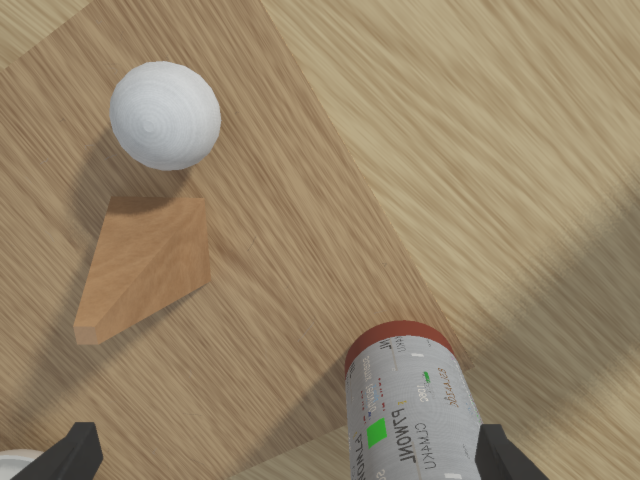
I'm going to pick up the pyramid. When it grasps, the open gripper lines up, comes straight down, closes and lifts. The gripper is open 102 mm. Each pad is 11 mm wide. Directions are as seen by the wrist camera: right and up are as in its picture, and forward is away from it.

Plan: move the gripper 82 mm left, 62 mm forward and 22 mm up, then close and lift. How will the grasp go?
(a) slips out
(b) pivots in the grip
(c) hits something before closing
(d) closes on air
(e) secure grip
e

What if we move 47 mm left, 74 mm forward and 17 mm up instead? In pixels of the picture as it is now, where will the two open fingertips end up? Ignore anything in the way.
[71, 327] and [308, 328]
